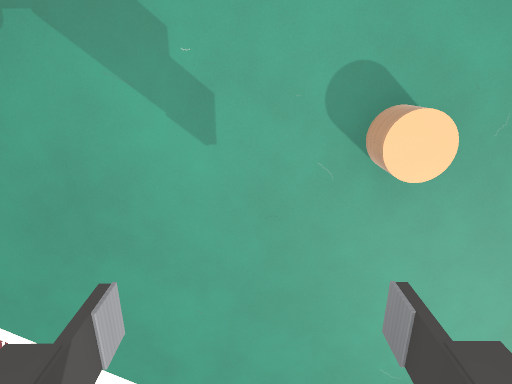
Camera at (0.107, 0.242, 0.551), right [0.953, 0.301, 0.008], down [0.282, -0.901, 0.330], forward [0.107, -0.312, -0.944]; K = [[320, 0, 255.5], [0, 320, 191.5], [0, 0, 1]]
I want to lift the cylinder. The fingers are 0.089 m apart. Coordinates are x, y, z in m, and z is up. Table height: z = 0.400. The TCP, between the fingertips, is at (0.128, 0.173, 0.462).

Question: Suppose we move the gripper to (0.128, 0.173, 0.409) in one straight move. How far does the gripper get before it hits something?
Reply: All the way

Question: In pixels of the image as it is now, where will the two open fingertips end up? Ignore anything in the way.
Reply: (163, 235) and (343, 234)

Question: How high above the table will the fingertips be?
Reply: 0.009 m

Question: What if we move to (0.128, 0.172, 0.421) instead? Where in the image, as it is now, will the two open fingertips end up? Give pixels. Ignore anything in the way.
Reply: (156, 249) and (349, 248)

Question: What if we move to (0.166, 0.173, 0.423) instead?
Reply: (234, 270) and (425, 269)

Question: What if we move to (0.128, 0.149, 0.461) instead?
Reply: (111, 358) and (355, 356)
